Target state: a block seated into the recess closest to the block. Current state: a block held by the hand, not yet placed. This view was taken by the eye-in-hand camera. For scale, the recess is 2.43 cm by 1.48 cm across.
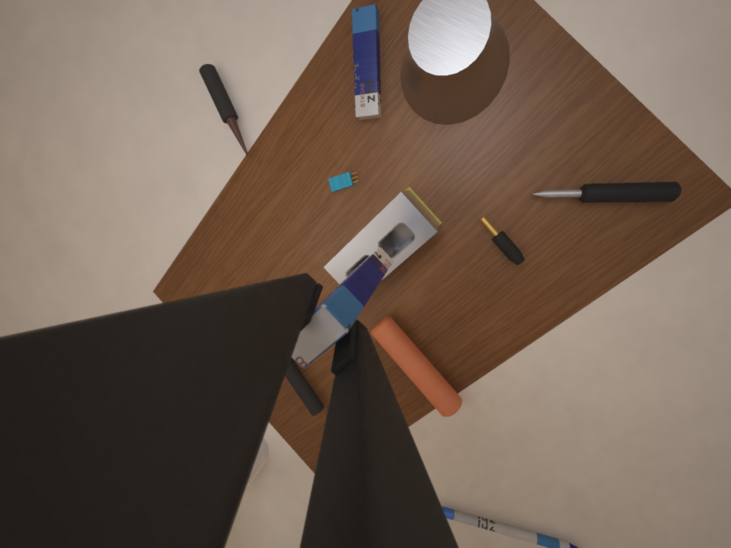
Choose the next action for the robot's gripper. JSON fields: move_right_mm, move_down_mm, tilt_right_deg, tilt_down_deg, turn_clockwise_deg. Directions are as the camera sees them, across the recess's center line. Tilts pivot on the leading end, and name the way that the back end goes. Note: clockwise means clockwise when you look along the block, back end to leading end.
{"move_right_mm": -0.1, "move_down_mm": 1.5, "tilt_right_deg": 0, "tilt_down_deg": 0, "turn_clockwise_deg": 0}
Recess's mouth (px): (396, 241)
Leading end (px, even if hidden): (373, 266)
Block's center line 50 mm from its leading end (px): (342, 303)
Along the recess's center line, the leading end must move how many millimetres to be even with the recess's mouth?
Hard to tell when looking along the axis: probably 59 to 83 mm. A look from the side would settle it.
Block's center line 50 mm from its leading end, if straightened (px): (341, 303)
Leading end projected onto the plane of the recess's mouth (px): (396, 239)
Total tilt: 0 degrees
